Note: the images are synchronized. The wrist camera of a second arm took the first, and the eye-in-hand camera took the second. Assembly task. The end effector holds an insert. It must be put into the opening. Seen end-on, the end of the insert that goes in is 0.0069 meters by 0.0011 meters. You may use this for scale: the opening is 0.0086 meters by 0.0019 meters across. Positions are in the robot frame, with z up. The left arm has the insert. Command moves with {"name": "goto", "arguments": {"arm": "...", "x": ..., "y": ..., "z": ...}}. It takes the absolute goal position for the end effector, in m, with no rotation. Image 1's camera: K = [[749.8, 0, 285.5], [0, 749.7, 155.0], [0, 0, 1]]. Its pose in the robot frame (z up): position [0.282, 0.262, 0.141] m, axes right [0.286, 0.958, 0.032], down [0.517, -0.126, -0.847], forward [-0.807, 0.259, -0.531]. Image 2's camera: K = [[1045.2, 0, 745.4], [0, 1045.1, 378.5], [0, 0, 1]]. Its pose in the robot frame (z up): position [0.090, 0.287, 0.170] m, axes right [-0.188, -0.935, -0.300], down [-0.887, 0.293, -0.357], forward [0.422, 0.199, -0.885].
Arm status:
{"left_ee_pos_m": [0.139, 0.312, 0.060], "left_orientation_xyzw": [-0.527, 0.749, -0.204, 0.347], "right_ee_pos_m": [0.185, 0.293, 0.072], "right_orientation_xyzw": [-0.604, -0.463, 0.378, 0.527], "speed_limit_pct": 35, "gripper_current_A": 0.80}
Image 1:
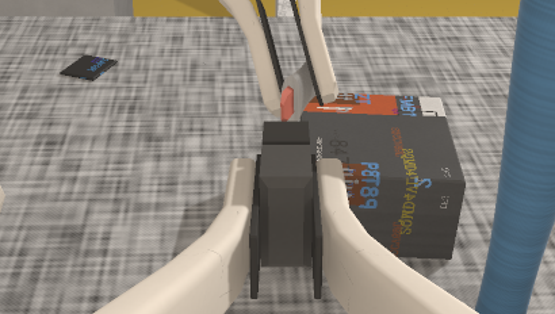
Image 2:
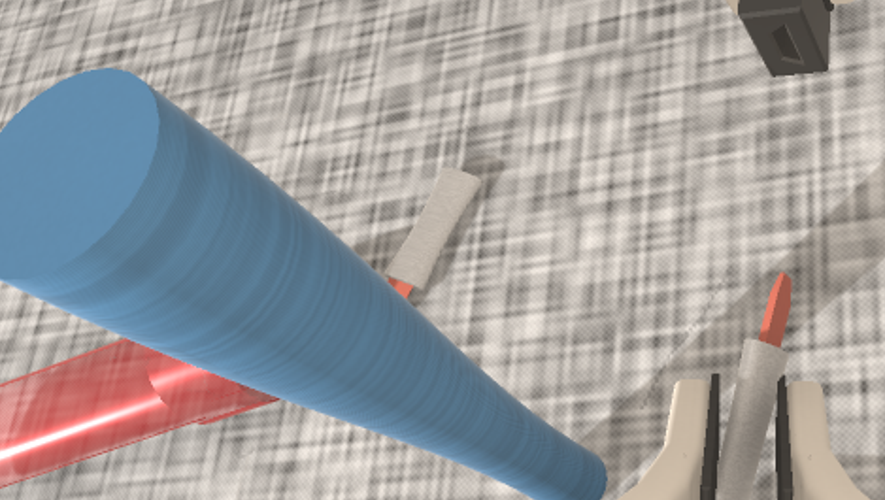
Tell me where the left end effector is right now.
[0.139, 0.312, 0.060]
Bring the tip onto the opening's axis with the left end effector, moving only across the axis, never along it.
{"name": "goto", "arguments": {"arm": "left", "x": 0.139, "y": 0.313, "z": 0.061}}
